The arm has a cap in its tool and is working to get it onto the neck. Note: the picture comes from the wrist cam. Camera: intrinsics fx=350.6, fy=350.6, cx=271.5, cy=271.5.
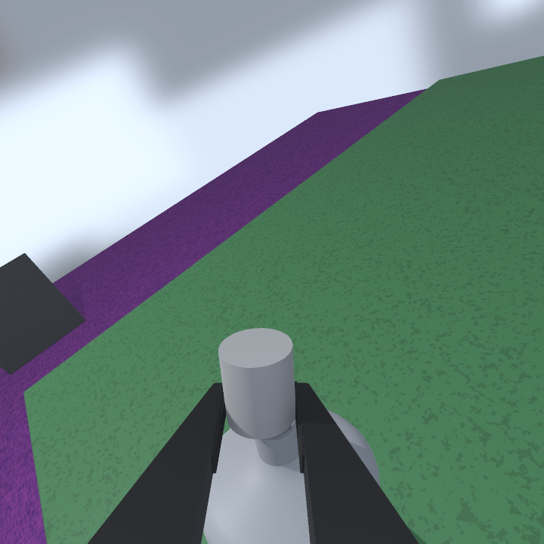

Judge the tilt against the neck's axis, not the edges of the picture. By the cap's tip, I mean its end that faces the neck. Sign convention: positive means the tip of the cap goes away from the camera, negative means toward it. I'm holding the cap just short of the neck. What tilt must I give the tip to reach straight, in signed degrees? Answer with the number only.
2.7
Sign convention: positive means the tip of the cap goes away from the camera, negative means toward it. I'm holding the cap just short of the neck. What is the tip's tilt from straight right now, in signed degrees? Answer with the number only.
-2.7
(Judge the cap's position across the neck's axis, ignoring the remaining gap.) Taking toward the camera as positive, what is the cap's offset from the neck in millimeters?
5.6 mm
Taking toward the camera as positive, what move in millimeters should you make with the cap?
-5.6 mm
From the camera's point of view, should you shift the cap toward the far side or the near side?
The far side
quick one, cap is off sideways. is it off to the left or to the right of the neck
to the left
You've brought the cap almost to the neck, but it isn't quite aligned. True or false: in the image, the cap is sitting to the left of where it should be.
True
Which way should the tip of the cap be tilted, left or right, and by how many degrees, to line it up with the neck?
Right, 6.7 degrees
